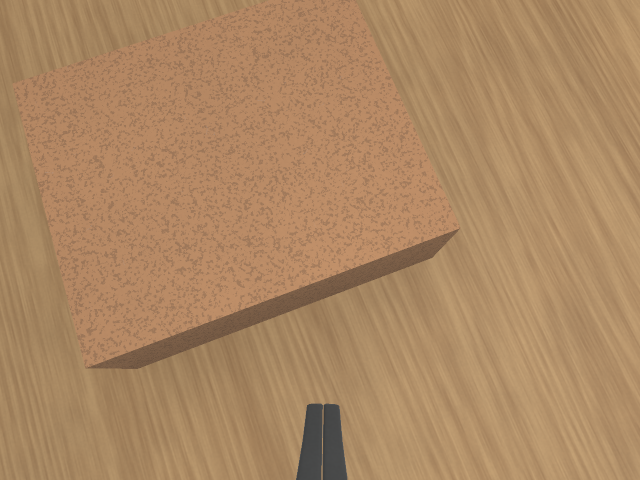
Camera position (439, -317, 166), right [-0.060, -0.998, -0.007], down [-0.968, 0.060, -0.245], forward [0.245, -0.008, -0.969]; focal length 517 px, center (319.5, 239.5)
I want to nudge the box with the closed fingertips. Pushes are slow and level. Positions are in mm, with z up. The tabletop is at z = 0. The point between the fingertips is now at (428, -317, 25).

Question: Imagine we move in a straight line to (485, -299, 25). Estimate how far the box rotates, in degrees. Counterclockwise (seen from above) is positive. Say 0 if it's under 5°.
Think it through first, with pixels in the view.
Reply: The push goes from (323, 414) to (249, 209).
In the view, it goes mostly up.
The center of mass is at (238, 177). Projected to the push's height, it's at (234, 169).
The push's line passes through the center of mass.
Pushing up, through the center of mass, slides it with almost no turn.
Answer: 0
